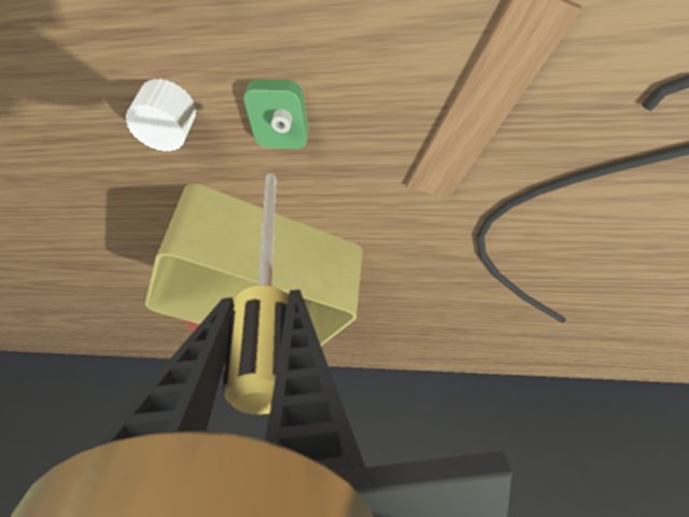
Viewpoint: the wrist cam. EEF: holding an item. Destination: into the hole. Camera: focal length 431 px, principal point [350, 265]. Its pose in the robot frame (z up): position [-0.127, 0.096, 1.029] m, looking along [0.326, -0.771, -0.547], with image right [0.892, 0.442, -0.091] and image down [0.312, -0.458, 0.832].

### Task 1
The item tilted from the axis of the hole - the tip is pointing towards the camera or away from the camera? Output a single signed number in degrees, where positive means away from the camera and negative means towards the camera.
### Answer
12
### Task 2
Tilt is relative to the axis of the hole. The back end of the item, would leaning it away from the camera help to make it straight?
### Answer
Yes
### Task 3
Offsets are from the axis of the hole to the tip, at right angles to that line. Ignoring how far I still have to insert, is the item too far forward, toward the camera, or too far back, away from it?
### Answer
It's too far forward.
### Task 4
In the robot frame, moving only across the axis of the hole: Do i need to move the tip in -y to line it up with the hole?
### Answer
yes
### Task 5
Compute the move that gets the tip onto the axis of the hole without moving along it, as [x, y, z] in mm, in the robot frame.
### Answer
[-2.1, -2.3, 0.0]
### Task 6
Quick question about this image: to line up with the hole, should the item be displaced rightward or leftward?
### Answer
It should be displaced leftward.
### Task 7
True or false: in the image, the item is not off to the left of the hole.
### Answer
True
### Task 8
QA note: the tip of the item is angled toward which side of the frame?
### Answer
Left
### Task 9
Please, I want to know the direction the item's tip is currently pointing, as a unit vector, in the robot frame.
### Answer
[-0.09, -0.22, -0.97]
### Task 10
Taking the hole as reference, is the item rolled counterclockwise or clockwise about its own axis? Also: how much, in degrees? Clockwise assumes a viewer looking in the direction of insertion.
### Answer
Can't tell exactly from this view: somewhere between 7° clockwise and 27° counterclockwise. A closer look or another angle would help.
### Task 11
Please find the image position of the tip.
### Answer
[271, 177]
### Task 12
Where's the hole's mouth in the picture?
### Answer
[280, 125]
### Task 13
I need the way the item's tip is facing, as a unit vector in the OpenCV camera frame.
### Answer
[-0.09, -0.74, 0.67]
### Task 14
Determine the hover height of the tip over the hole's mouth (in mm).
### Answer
43.1 mm
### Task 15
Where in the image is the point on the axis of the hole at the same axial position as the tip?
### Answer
[266, 178]
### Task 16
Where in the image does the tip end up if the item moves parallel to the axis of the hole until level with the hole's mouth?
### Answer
[285, 124]
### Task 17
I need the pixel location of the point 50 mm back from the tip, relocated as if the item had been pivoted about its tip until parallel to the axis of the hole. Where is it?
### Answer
[250, 254]
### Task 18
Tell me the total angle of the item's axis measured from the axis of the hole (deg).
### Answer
14°
